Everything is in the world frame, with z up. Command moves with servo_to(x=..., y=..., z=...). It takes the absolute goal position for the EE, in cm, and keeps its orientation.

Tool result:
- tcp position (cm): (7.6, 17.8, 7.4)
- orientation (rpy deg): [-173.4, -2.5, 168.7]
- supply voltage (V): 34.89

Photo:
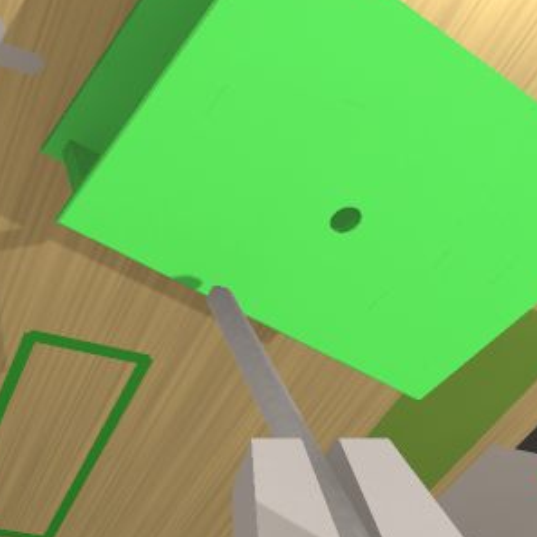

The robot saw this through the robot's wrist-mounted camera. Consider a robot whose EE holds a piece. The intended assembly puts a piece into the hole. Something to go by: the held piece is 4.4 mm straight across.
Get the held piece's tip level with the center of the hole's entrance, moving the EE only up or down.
servo_to(x=7.6, y=17.8, z=7.1)
